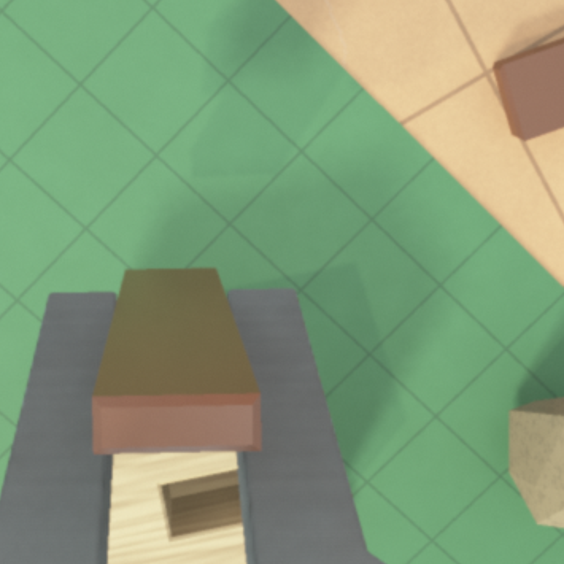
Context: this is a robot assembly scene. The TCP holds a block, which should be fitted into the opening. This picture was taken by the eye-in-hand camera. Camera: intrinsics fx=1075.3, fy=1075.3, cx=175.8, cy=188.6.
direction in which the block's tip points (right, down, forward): [-0.01, -0.06, 1.00]
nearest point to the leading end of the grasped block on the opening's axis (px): (221, 504)
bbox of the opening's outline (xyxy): [160, 462, 281, 538]
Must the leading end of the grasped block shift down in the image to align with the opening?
yes
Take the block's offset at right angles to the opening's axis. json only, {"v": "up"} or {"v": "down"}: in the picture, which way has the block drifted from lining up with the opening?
{"v": "up"}
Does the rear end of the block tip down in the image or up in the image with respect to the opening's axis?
down
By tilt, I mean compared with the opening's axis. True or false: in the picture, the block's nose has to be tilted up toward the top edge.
False
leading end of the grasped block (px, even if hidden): (170, 283)
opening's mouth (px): (221, 500)
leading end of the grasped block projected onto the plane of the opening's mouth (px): (170, 282)
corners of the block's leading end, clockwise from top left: (130, 273), (211, 271), (211, 293), (130, 295)
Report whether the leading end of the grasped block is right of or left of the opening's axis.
left
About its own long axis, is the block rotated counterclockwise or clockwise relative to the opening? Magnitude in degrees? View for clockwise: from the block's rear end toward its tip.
clockwise, 11 degrees
